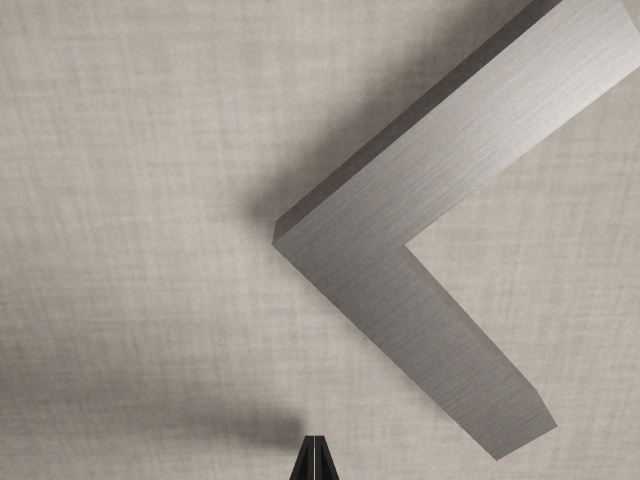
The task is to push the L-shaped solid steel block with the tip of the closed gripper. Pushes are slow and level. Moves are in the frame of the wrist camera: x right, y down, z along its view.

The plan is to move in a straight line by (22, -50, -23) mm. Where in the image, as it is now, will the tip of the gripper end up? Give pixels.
(404, 289)

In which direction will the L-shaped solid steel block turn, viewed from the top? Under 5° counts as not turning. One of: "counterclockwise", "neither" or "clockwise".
neither
